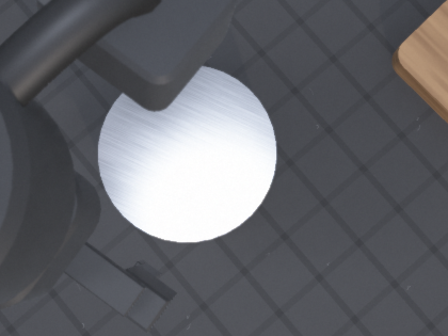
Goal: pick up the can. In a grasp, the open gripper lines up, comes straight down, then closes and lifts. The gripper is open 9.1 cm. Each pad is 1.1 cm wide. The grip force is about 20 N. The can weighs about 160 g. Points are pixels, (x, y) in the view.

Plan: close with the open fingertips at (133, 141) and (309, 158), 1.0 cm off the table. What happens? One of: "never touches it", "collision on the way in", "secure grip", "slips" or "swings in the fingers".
collision on the way in
